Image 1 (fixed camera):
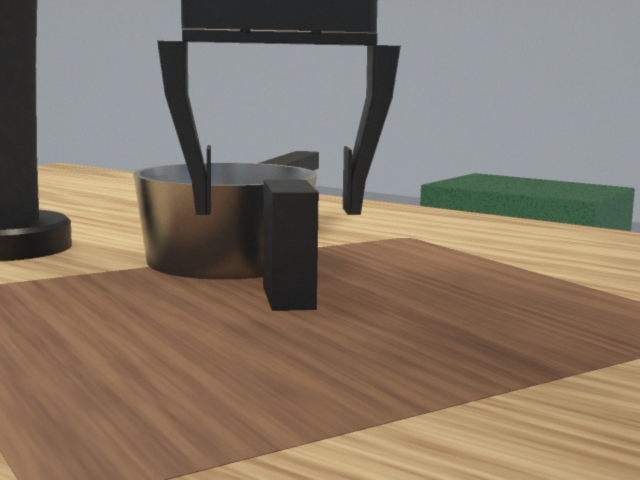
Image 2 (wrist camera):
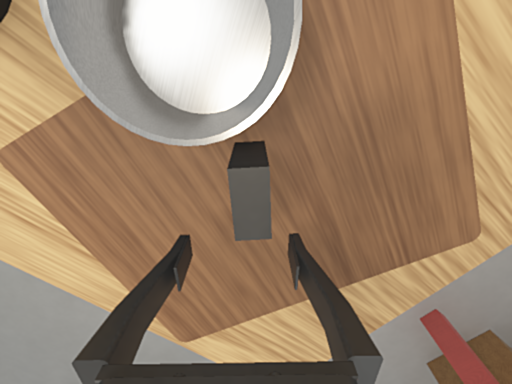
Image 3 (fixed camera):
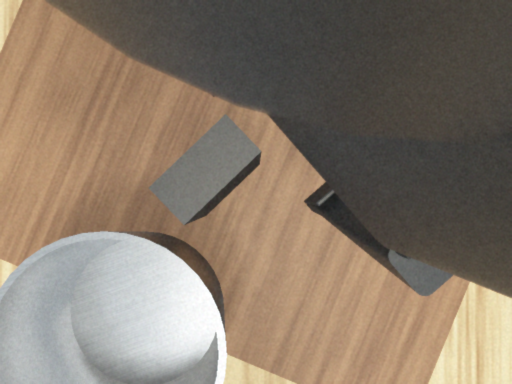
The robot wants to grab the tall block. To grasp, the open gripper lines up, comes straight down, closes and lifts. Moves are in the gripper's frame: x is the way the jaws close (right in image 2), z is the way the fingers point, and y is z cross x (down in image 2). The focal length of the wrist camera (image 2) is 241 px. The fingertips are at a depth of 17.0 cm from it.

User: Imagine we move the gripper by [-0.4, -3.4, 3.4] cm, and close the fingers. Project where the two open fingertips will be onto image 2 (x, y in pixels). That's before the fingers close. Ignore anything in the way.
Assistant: [191, 181] and [279, 181]

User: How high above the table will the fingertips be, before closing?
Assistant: 2.1 cm

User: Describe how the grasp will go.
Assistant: It's held firmly, and lifts cleanly.

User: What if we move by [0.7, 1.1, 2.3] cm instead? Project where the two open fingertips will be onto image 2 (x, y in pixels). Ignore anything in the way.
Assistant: [208, 237] and [292, 237]
